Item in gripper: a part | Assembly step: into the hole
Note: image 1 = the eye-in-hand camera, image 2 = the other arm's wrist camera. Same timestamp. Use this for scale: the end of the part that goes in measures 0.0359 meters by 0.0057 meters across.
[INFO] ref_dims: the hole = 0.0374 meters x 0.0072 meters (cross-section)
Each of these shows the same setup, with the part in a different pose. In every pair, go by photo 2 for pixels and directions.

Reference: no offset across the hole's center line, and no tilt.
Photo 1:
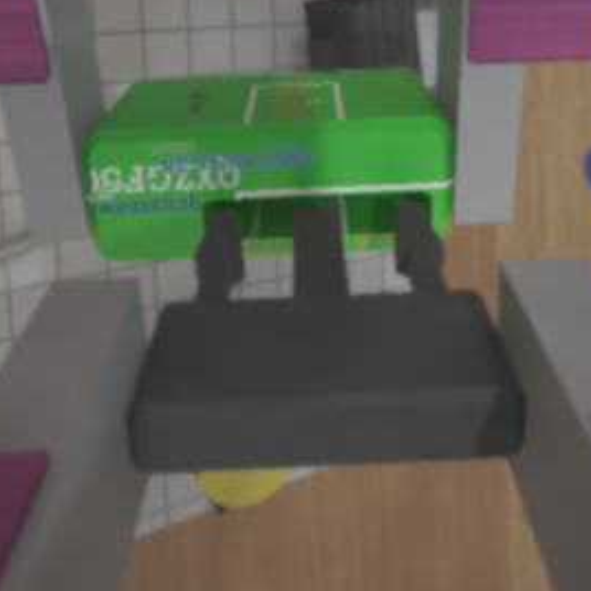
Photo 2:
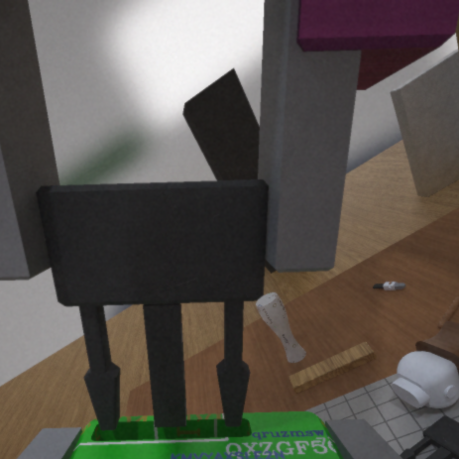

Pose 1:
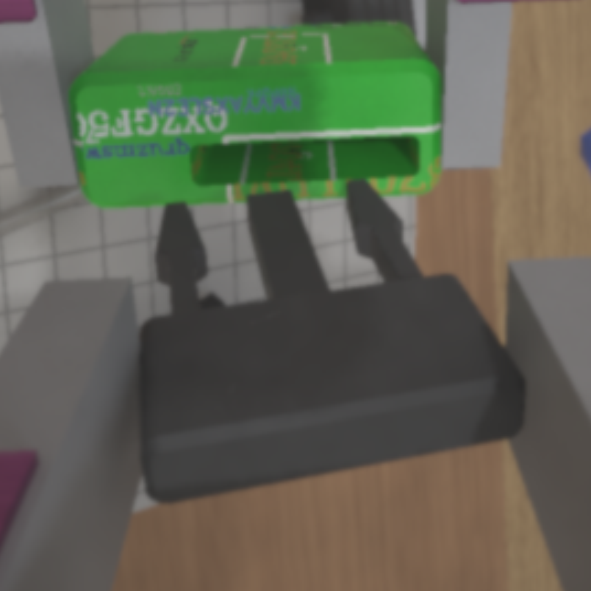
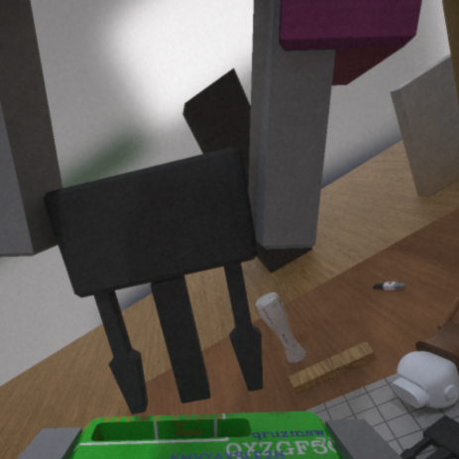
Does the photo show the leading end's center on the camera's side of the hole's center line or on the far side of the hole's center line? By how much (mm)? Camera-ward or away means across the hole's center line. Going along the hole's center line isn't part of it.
5 mm to the far side
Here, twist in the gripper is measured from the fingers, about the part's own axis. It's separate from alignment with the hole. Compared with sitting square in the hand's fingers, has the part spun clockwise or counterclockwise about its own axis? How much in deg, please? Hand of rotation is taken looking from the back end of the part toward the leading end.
0°
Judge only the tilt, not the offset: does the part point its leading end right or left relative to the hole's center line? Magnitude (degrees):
10° right
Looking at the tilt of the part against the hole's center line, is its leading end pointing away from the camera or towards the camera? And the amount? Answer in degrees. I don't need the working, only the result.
6° towards

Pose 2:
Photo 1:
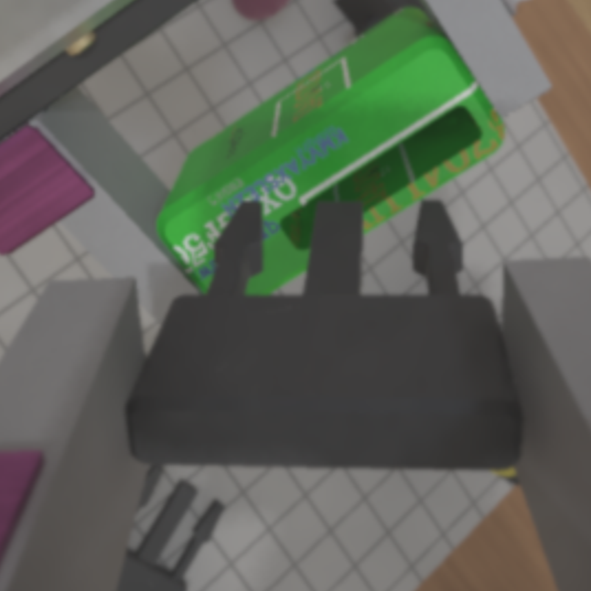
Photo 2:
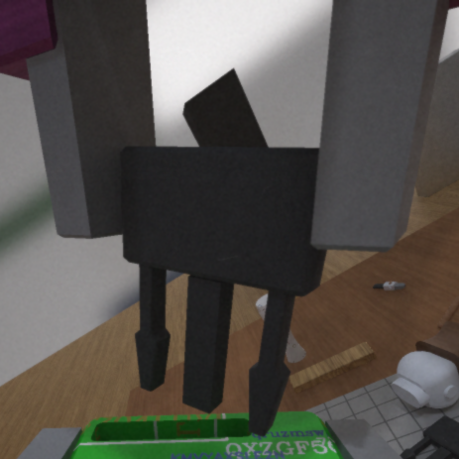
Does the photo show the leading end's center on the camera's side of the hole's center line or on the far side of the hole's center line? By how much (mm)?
1 mm to the camera's side
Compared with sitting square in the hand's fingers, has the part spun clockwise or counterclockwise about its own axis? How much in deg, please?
0°
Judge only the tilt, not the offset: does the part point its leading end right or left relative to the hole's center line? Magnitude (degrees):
5° left
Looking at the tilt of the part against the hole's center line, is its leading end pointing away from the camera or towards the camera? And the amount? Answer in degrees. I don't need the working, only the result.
0°

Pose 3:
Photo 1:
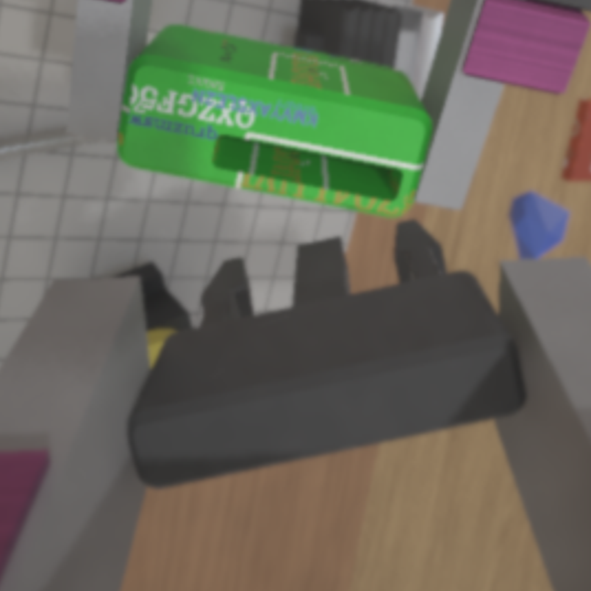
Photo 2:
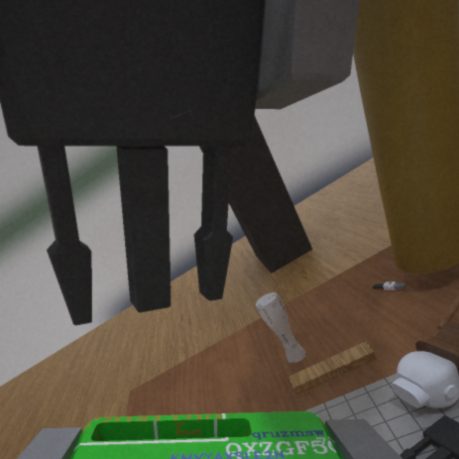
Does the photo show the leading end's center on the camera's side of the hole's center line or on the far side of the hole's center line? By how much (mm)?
4 mm to the far side
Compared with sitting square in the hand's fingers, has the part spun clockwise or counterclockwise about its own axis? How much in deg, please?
10° counterclockwise
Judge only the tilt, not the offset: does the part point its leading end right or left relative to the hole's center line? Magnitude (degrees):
2° left
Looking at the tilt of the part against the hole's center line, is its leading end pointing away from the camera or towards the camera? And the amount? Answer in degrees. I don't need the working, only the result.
9° away
